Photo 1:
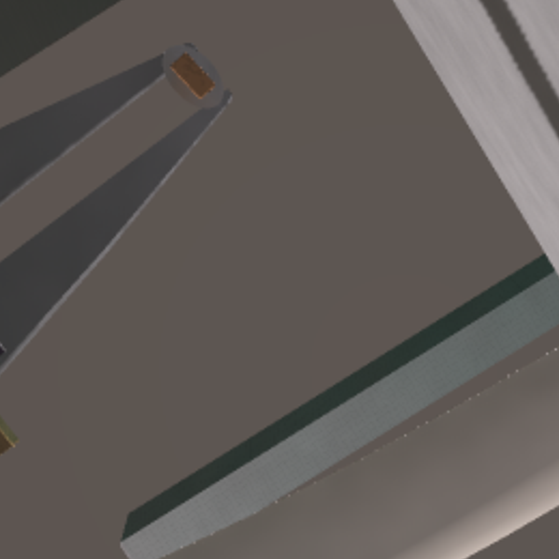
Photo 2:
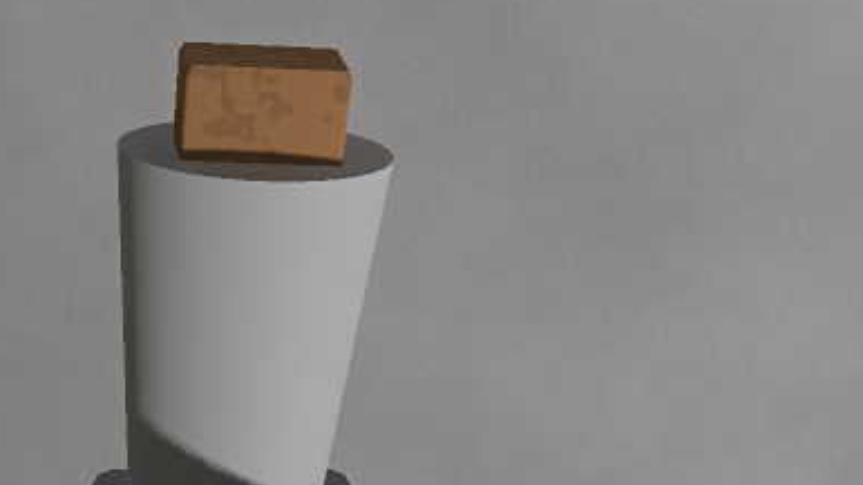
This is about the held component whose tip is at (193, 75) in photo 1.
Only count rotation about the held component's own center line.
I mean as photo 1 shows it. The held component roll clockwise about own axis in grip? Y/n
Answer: No
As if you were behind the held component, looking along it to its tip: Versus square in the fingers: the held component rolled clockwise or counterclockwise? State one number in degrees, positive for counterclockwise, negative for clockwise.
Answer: -6
